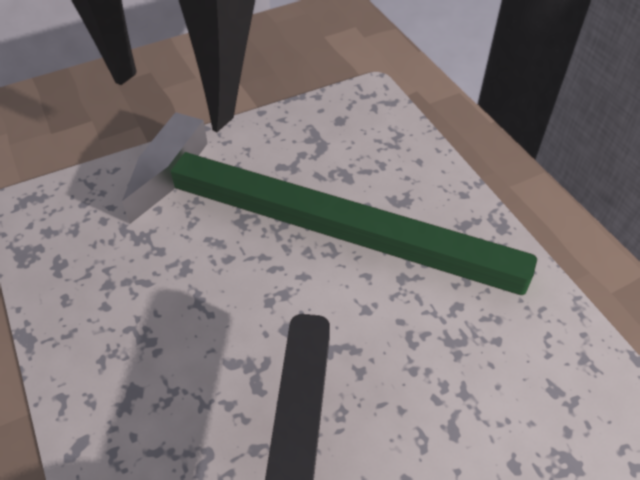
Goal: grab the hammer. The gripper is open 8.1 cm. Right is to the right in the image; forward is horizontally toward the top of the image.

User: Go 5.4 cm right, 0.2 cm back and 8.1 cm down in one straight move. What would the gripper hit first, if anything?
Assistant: The hammer
